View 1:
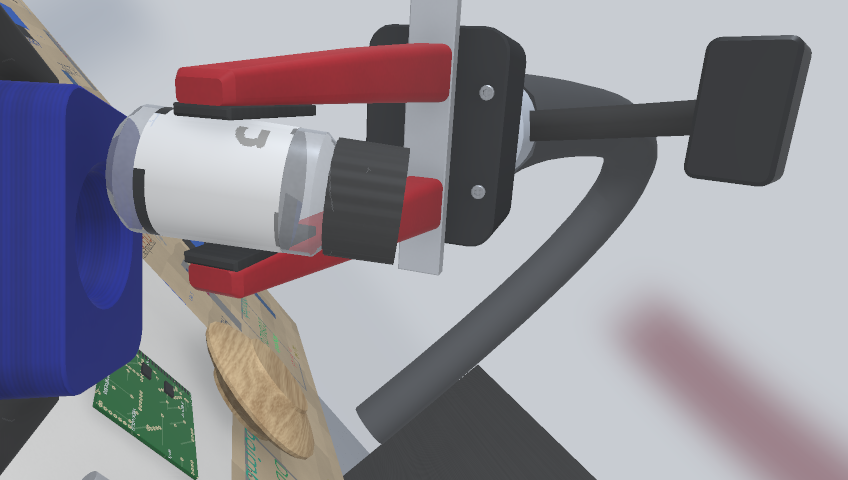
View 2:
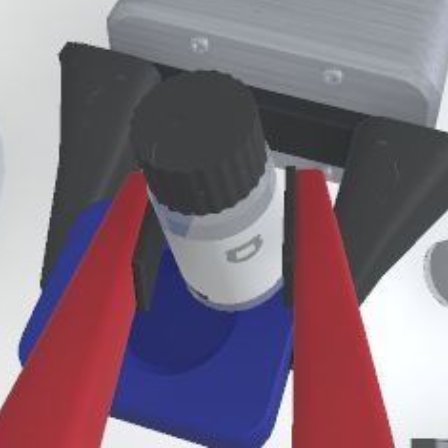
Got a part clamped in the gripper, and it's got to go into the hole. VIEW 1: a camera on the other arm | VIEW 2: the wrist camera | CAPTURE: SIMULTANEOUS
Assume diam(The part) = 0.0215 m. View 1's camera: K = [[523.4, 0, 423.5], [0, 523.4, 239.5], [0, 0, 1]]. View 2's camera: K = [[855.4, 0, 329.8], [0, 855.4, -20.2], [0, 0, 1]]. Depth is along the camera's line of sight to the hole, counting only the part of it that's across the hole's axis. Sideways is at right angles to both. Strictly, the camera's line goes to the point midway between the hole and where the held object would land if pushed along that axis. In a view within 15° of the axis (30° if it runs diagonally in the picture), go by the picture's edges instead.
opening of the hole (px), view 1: (107, 235)
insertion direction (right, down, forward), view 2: [-0.01, 0.61, 0.79]
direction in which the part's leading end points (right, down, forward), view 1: [-0.99, -0.14, -0.07]
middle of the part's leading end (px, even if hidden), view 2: (239, 262)
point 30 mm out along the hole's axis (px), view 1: (278, 235)
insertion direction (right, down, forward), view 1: [-0.98, 0.00, -0.20]
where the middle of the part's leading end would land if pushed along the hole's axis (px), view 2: (242, 275)
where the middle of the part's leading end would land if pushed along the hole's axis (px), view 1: (87, 166)
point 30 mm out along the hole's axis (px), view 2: (149, 247)
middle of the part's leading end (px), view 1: (134, 167)

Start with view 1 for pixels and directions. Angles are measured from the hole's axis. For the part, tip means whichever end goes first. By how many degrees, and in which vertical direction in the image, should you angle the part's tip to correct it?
8° down

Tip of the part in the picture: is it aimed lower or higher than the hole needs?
higher
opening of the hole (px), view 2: (172, 302)

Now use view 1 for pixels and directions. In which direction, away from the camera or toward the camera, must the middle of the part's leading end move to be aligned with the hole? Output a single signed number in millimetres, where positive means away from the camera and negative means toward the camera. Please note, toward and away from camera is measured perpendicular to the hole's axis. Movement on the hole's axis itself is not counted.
8.0

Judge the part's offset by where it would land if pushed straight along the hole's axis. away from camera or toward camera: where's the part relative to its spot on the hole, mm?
toward camera, 8.0 mm
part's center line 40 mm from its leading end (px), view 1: (371, 202)
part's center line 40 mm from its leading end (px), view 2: (199, 138)

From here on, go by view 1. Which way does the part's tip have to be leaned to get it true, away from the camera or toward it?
Toward

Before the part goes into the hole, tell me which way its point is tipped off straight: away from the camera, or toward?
Away
